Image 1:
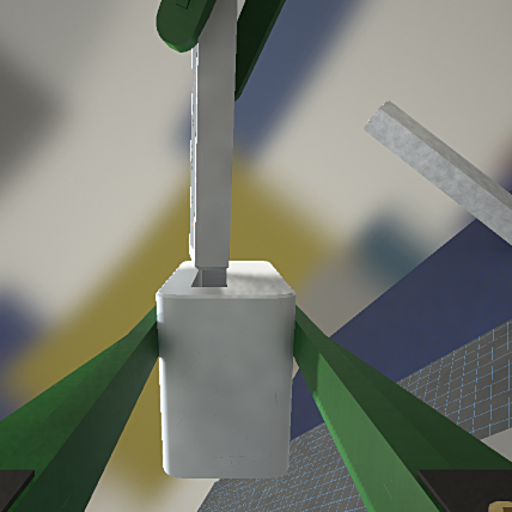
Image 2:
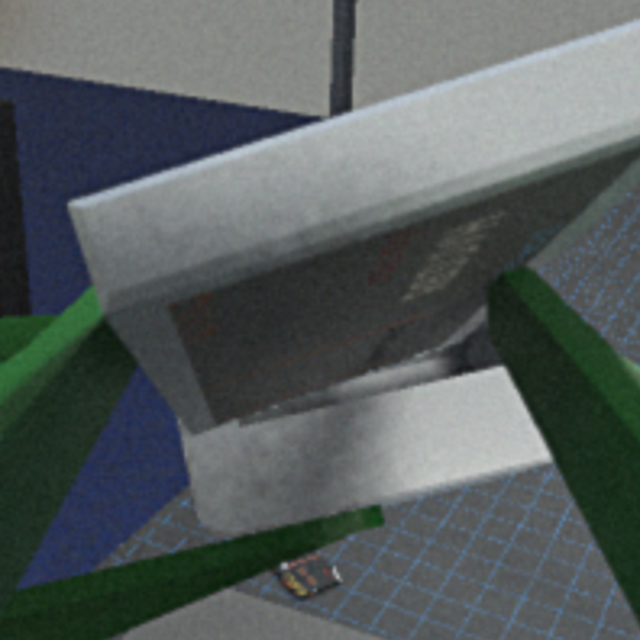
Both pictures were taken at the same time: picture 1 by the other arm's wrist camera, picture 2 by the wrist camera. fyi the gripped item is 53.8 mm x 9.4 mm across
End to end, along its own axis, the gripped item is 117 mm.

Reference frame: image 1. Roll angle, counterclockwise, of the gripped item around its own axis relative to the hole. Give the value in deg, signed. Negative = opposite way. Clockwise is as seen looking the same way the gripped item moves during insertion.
+7

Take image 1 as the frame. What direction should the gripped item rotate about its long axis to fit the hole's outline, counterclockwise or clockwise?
clockwise

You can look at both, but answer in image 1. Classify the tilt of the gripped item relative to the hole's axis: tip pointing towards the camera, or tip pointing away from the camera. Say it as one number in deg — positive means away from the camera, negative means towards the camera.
-3

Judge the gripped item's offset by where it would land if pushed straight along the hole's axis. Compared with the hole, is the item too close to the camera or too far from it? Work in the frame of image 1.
Too close

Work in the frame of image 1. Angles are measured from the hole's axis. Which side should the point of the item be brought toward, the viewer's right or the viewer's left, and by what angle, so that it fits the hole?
The viewer's right, 2°

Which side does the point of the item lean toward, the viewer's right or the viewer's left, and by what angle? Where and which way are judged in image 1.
The viewer's left, 2°

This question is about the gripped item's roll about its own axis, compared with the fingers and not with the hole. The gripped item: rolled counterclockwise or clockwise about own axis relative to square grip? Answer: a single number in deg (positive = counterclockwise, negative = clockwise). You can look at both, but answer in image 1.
+21

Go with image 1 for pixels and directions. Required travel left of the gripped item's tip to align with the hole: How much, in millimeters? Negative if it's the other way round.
-2.3

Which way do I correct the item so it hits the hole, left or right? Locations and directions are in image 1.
right

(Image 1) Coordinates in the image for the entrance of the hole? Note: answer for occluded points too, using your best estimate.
x=212, y=272

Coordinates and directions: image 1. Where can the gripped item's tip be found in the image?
x=205, y=262

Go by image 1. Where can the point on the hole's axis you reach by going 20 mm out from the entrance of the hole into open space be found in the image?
x=211, y=217

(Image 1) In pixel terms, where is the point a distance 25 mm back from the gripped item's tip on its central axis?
x=206, y=186

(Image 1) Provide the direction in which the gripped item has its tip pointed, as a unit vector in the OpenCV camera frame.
[-0.03, 0.98, 0.18]

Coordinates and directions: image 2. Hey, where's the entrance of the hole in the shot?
x=372, y=367

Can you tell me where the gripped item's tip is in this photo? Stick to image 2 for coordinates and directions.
x=319, y=365

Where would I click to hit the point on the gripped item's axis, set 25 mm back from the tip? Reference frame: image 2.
x=328, y=343

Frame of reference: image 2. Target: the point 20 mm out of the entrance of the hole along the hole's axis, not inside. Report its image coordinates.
x=378, y=349

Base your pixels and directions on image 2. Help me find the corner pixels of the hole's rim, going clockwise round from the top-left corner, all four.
x=227, y=372, x=500, y=310, x=516, y=362, x=239, y=427

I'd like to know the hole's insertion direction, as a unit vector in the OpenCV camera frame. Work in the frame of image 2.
[0.01, 0.25, 0.97]

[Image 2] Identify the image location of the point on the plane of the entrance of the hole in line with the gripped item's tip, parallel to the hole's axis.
x=319, y=370

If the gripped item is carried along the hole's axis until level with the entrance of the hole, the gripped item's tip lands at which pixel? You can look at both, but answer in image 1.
x=205, y=277

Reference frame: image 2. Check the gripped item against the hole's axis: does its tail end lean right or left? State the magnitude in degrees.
3° right

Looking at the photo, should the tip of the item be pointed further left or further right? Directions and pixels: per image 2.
It should be pointed further right.
